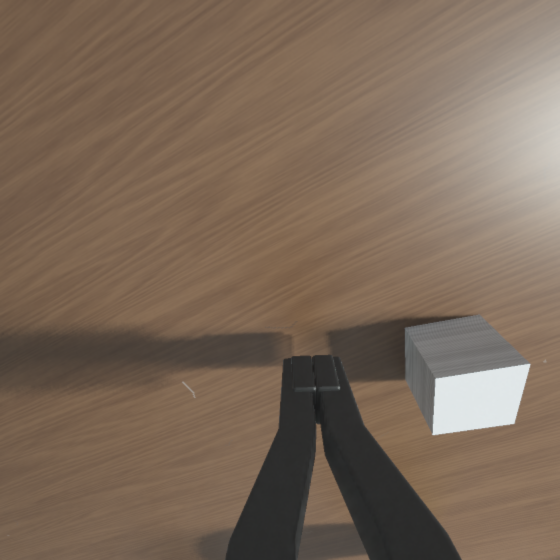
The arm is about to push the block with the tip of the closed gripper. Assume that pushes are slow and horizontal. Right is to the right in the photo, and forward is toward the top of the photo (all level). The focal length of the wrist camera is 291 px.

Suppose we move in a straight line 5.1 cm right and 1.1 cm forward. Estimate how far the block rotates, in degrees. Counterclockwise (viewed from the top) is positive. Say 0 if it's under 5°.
-39

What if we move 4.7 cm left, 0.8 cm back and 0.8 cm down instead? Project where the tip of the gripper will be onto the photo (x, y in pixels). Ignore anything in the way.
(200, 374)
